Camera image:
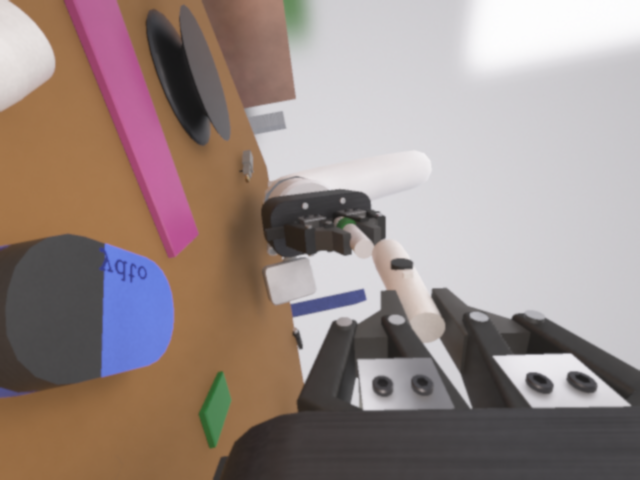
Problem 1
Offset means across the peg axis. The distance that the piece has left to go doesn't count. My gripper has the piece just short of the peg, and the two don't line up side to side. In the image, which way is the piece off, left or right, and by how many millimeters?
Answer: Right, 9.8 mm

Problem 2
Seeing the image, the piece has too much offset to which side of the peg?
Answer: The right

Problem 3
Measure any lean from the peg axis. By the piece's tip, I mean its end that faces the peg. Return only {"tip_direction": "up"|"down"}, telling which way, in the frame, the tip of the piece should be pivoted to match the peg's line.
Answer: {"tip_direction": "down"}

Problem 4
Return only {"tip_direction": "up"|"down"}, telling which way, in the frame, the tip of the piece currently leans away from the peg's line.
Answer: {"tip_direction": "up"}

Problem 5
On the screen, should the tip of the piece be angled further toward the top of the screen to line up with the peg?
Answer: No

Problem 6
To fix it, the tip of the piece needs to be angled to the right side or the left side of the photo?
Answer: It needs to be angled to the left side.

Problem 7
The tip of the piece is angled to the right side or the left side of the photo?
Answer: It is angled to the right side.
